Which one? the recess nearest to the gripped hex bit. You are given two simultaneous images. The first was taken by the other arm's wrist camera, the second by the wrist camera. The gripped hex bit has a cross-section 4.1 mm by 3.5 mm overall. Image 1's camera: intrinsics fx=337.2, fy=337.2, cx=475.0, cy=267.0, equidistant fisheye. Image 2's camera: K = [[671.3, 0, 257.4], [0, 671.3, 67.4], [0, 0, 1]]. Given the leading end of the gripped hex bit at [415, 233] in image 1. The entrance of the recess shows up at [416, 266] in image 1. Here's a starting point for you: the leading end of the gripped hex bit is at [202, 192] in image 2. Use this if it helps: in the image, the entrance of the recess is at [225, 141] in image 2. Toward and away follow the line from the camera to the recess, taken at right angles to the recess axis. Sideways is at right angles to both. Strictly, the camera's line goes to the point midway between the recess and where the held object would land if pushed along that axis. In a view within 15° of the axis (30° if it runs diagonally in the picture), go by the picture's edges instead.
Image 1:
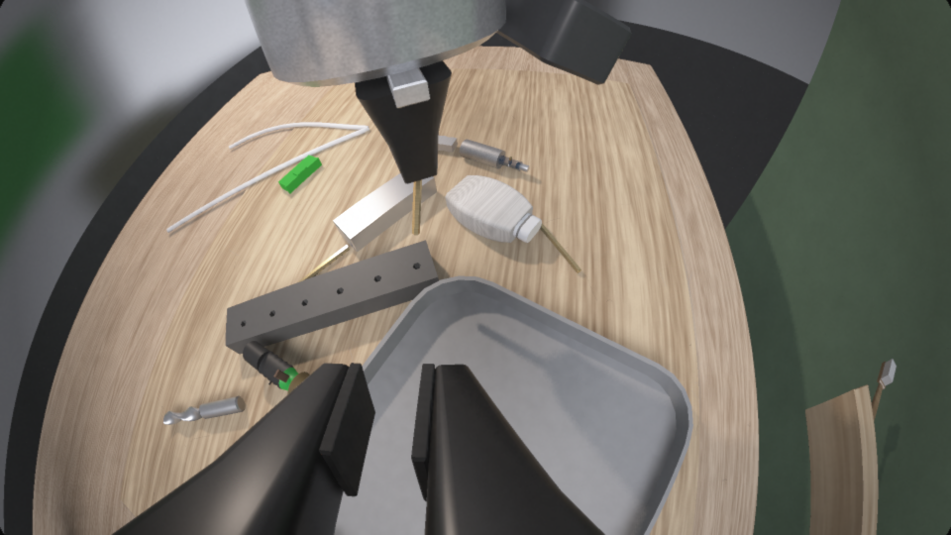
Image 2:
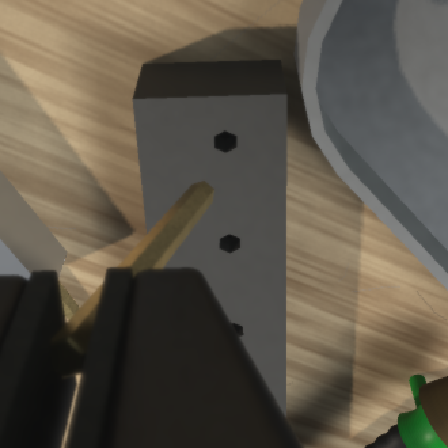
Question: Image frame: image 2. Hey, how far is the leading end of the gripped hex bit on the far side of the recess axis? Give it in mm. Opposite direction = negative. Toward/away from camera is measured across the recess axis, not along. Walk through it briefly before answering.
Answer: Image 2: tip at [202, 192], recess at [225, 141]
Image 1: tip at [415, 233], recess at [416, 266]
Let g be the gap along the axis, d the offset away from image 2's camera, and s the offset to the right in image 2
s ≈ -3.5 mm
In image 2 it looks 7.6 mm out along the axis: 0.52 g + 0.86 d + 0.02 s = 7.6
In image 1 it looks 5.4 mm across the axis (right is positive): -0.99 d - 0.13 s = 5.4
Solving: g = 23.0 mm, d = -5.0 mm
Final answer: -5.0
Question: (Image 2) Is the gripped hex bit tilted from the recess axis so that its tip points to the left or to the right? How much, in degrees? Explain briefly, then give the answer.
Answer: Tip at [202, 192]
30 mm back along its center line: [126, 285]
If it were straight, that would be at [193, 352]
The difference has a component of 68.6 px to the left
At about 9.28 px/mm, that's 68.6 / 9.28 = 7.4 mm
Its tail end leans asin(7.4 / 30) = 14° that way, so its tip points to the right
Final answer: 14° right
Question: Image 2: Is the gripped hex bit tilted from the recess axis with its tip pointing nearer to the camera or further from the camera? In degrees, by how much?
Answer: 15° further
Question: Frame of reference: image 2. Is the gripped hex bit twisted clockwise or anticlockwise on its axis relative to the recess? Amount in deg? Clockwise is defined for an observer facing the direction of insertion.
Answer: 9° clockwise
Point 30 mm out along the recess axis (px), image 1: [404, 232]
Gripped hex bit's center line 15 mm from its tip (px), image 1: [416, 208]
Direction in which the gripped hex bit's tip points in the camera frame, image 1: [-0.12, 0.77, 0.62]
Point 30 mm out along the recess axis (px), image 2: [224, 249]
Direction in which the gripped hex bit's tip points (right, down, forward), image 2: [0.19, -0.15, 0.97]
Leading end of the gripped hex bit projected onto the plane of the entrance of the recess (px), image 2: [207, 117]
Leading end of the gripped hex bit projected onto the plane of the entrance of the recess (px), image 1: [424, 259]
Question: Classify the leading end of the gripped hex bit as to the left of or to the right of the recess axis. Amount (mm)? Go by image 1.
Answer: 5.3 mm right
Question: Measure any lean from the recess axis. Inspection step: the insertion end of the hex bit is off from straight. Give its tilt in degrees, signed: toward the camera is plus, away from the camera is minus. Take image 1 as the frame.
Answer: 13°
